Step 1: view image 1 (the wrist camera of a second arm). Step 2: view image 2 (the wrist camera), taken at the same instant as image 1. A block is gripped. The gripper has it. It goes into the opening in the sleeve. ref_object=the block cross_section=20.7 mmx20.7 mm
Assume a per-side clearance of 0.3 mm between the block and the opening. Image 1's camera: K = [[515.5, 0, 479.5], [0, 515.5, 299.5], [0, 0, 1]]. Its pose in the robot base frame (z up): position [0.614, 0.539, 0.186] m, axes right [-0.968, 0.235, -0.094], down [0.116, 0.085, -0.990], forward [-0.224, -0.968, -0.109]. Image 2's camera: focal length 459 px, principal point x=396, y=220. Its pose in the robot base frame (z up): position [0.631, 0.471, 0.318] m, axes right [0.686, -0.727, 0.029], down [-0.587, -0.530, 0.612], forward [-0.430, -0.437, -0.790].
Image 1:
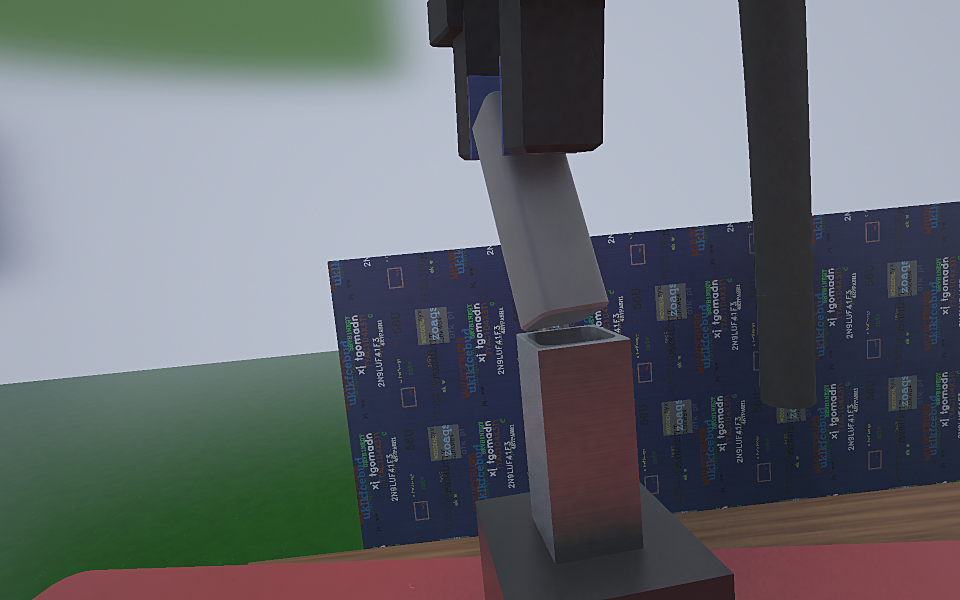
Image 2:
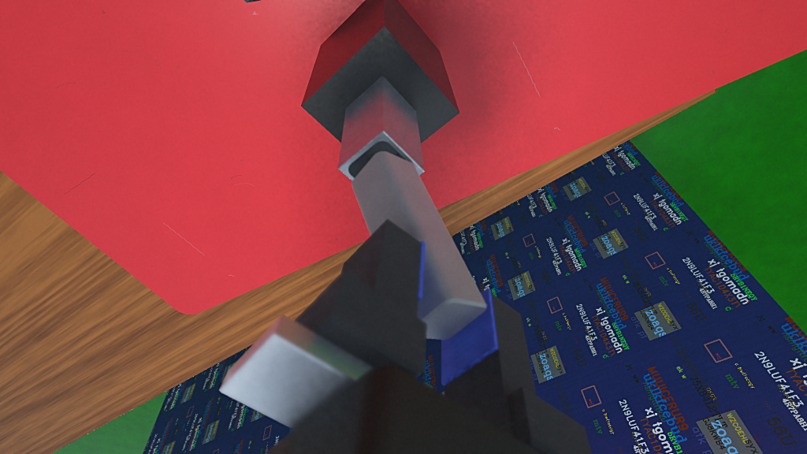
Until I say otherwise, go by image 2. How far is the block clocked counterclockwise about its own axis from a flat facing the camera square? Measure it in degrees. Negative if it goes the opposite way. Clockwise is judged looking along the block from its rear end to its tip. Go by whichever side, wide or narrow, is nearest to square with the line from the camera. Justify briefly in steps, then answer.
Across its tip, its midline runs from x=368, y=190 to x=397, y=157
Square to the camera, that would run from x=360, y=184 to x=404, y=164
So it's rolled about 34° counterclockwise
Answer: 34

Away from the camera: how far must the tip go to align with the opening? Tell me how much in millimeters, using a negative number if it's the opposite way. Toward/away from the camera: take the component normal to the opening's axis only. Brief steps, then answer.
Image 2: tip at x=382, y=174, opening at x=381, y=170
Image 1: tip at x=564, y=318, opening at x=569, y=335
Let g be the gap along the axis, d the offset away from image 2's camera, and s the offset to the right in image 2
s ≈ 0.5 mm
In image 2 it looks 1.5 mm out along the axis: 0.52 g + 0.85 d = 1.5
In image 1 it looks 4.7 mm out along the axis: 0.98 g + 0.17 d + 0.08 s = 4.7
Solving: g = 5.0 mm, d = -1.3 mm
Answer: 1.3

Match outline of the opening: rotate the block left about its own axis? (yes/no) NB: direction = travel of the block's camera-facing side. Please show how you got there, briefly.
Across its tip, its midline runs from x=368, y=190 to x=397, y=157
Matched to the opening, that would run from x=365, y=189 to x=400, y=159
So it's rolled about 10° left
Answer: no

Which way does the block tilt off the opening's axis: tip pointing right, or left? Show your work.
Tip at x=382, y=174
50 mm back along its center line: x=428, y=276
If it were straight, that would be at x=383, y=260
The difference has a component of 45.9 px right
At about 3.12 px/mm, that's 45.9 / 3.12 = 14.7 mm
Its rear end leans asin(14.7 / 50) = 17° that way, so its tip points left
Answer: left

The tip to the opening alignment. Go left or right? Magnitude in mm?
left, 0.5 mm

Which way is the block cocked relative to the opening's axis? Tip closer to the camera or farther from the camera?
closer

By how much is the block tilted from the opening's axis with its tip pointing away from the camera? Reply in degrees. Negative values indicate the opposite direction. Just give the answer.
-13
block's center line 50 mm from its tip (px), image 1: x=522, y=160
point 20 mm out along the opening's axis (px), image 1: x=563, y=264
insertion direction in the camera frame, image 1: [0.09, 0.99, 0.11]
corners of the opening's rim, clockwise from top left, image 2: x=344, y=169, x=383, y=137, x=418, y=171, x=380, y=201
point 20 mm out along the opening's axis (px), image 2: x=381, y=198
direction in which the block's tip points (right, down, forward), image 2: [-0.32, -0.73, 0.60]
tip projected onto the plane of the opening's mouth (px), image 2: x=382, y=167
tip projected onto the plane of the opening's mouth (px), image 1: x=565, y=336

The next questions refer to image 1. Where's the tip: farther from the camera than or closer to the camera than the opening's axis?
closer

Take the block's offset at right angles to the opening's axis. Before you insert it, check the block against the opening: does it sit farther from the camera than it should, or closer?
Closer
